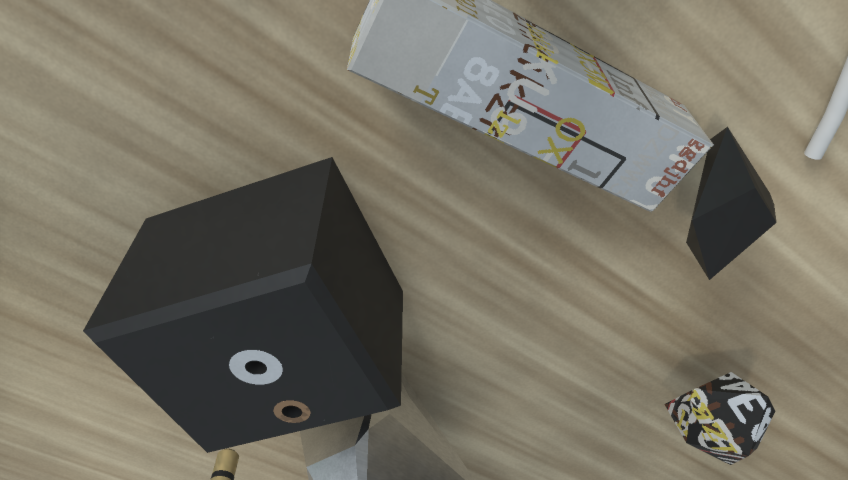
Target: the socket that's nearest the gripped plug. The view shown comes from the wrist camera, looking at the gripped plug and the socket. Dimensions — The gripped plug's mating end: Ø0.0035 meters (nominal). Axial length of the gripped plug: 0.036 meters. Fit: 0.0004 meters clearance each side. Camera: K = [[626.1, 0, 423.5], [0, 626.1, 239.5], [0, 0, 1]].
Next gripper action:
Move the gripped plug 0.0009 m right and 0.0021 m away from the camera. Then guide it straight in.
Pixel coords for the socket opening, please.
x=256, y=367
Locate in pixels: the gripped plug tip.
x=229, y=452
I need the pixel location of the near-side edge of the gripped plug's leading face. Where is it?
x=230, y=448
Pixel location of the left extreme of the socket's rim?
x=244, y=365
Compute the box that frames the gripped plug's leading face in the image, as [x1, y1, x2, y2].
[221, 448, 236, 457]
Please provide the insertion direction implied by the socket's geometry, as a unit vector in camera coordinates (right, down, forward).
[-0.01, -0.62, 0.78]
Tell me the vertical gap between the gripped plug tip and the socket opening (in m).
0.0198
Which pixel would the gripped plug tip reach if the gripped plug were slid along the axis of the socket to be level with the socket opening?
x=253, y=359
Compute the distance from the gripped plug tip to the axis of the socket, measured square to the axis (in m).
0.0022
